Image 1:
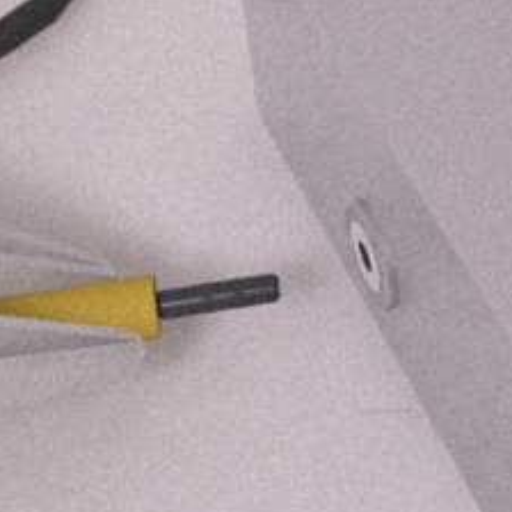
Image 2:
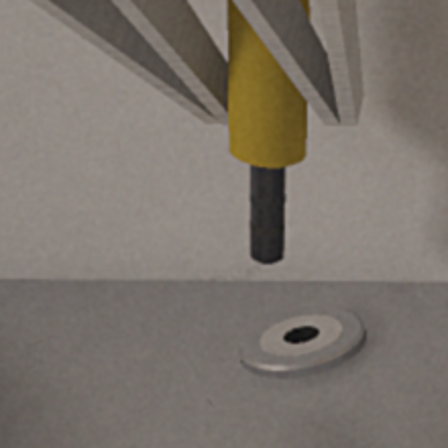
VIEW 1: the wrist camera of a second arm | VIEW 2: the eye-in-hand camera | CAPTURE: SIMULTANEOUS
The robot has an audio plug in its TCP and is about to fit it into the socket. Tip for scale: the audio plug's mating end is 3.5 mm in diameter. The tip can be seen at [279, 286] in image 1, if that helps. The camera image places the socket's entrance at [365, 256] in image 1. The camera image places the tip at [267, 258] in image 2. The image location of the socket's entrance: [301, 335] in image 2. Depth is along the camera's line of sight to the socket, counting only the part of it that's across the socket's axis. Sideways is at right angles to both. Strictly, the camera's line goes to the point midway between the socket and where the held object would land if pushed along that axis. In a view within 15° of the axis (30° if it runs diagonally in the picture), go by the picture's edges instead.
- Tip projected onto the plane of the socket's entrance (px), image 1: [367, 255]
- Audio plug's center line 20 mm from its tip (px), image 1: [103, 314]
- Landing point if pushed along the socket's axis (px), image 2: [290, 339]
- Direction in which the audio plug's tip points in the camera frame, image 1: [0.97, -0.12, 0.22]
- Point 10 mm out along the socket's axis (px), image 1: [286, 284]
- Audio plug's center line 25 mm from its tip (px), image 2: [268, 57]
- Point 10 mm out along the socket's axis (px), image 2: [281, 262]
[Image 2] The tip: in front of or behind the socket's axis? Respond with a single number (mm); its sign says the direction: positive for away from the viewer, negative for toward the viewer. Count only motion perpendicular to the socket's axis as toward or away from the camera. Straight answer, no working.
-1
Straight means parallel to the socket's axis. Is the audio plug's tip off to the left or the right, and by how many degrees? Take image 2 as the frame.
The left, 12.5°
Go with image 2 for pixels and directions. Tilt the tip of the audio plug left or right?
Right
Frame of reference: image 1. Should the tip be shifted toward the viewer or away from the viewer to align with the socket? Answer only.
Away
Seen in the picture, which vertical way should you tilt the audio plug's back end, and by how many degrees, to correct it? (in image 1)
Down, 10.8°
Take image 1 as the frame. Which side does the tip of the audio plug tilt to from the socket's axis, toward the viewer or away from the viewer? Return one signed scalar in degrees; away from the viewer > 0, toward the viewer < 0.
-9.5
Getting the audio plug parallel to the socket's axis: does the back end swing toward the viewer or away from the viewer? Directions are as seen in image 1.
Toward
